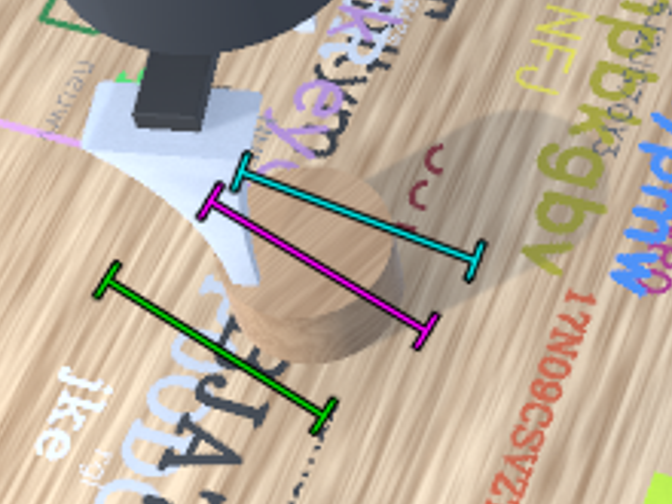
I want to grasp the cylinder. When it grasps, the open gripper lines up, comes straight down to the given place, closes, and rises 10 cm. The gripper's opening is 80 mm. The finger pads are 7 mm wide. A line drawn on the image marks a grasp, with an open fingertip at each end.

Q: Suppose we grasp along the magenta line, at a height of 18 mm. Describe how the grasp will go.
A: It's held firmly, and lifts cleanly.
